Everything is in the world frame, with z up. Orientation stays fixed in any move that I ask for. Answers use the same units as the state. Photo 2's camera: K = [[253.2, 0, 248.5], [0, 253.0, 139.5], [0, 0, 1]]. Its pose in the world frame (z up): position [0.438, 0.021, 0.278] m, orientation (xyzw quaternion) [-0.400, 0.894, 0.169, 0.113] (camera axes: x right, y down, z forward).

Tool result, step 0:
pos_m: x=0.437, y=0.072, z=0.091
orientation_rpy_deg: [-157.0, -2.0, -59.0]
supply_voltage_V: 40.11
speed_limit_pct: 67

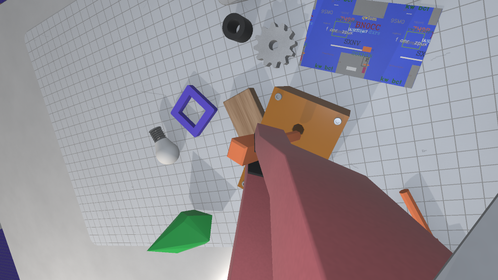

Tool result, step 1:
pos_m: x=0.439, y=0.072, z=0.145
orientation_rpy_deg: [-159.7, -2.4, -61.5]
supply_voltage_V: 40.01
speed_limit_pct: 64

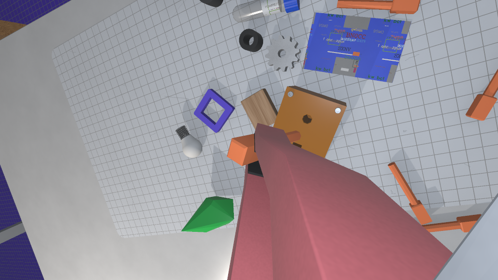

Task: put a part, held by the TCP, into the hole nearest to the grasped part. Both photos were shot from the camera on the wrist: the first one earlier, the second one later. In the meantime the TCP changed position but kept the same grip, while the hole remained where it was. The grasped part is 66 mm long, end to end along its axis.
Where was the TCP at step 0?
x=0.437, y=0.072, z=0.091
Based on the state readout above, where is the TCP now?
x=0.439, y=0.072, z=0.145
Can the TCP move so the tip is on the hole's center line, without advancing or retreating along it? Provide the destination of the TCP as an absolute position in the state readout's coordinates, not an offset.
x=0.442, y=0.070, z=0.145
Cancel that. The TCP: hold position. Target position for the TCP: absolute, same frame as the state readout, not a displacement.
x=0.439, y=0.072, z=0.145
